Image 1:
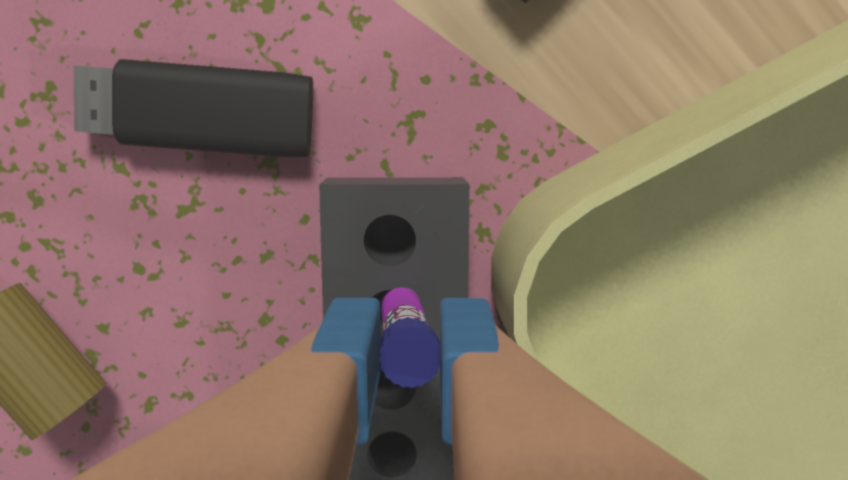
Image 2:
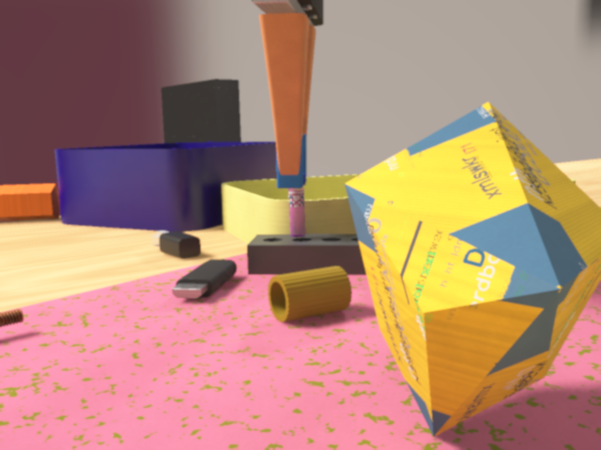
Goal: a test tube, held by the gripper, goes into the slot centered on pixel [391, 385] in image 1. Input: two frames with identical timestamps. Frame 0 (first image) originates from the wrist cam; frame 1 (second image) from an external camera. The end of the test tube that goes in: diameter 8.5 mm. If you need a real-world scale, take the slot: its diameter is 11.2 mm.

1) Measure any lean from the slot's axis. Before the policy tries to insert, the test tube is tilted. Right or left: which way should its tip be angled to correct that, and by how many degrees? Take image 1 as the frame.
Right, 3 degrees

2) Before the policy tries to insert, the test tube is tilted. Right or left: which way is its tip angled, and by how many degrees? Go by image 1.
Left, 3 degrees

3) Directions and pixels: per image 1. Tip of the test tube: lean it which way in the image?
Right

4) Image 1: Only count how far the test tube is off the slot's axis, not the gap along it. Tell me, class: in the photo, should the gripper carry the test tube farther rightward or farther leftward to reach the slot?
It should carry it farther leftward.

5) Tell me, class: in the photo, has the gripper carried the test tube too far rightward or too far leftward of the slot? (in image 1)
It has carried it too far rightward.

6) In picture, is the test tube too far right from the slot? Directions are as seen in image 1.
Yes

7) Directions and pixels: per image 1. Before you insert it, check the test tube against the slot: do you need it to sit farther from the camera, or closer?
Farther
